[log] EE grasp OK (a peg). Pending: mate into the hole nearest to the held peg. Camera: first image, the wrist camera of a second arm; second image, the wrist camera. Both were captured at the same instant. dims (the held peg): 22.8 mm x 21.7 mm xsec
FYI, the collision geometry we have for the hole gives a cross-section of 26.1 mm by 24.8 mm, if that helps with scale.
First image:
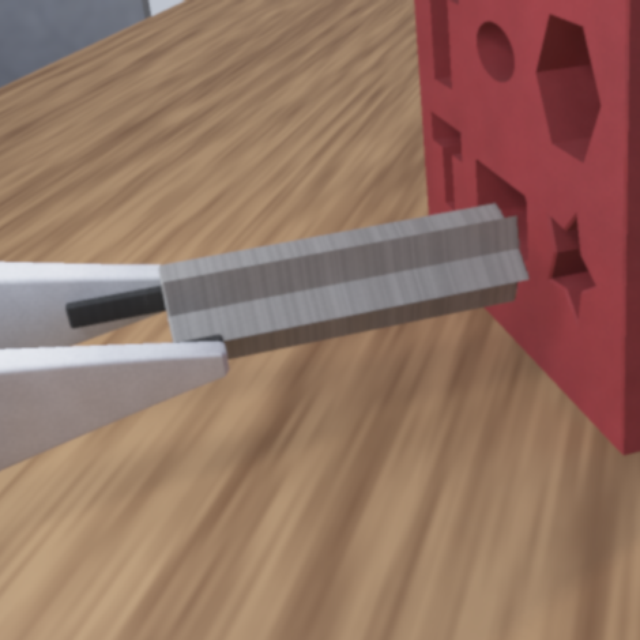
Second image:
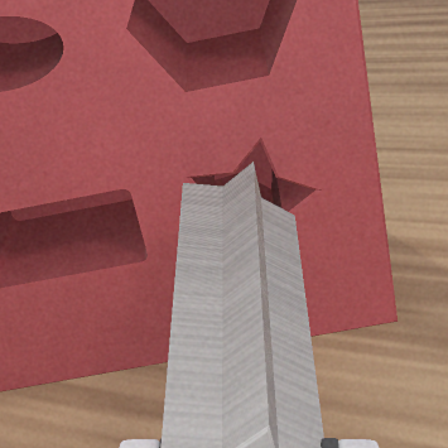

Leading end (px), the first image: (511, 250)
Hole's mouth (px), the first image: (568, 264)
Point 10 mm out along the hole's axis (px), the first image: (528, 272)
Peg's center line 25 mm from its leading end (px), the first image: (405, 271)
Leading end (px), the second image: (233, 214)
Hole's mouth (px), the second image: (251, 203)
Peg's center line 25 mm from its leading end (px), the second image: (234, 281)
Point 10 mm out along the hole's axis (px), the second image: (253, 225)
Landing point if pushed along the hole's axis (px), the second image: (231, 187)
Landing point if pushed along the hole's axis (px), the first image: (562, 241)
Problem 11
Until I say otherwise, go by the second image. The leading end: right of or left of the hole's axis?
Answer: Left
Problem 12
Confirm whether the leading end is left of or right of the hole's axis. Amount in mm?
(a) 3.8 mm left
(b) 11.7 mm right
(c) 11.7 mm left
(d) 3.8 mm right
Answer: a
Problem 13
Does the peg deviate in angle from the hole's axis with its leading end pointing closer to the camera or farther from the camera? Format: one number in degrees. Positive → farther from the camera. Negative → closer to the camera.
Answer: -1
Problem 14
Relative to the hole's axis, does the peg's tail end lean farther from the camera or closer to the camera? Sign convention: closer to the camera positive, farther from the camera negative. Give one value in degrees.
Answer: -1
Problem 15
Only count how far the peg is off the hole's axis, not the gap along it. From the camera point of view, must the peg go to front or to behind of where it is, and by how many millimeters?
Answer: To behind, 4.1 mm
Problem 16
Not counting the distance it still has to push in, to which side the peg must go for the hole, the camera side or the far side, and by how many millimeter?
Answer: To the far side, 4.1 mm.
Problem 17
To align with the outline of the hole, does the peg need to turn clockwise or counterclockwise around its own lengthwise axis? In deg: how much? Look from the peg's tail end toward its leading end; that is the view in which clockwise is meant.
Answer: 11° counterclockwise
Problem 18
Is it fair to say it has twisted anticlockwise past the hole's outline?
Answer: No
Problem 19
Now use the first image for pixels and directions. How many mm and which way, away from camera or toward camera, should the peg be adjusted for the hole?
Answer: 1.3 mm toward the camera.
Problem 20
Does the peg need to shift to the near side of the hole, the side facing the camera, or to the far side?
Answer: near
